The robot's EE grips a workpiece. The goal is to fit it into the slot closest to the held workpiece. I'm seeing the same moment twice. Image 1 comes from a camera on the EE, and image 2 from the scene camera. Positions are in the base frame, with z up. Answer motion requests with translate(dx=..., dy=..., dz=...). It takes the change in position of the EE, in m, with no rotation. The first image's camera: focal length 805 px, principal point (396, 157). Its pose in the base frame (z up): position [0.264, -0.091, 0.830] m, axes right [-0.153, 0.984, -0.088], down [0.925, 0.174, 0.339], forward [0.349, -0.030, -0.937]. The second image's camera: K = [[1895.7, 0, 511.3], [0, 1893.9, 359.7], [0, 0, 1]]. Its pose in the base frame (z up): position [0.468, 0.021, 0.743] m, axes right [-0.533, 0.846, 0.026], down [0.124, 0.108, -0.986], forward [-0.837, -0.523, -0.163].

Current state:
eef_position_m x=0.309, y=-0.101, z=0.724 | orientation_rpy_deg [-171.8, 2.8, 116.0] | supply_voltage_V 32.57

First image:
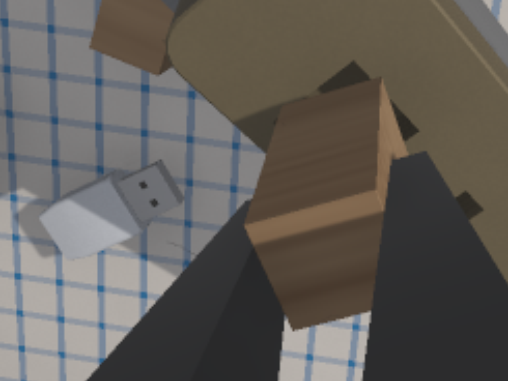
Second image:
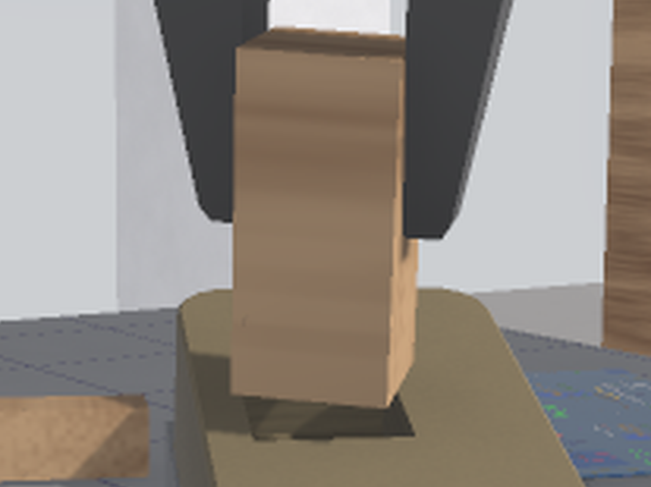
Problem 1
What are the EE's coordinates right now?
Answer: x=0.309, y=-0.101, z=0.724
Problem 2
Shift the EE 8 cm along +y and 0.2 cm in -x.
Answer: translate(dx=-0.002, dy=0.080, dz=0.000)
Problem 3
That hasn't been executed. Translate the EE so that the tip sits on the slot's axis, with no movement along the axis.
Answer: translate(dx=0.000, dy=0.000, dz=0.000)
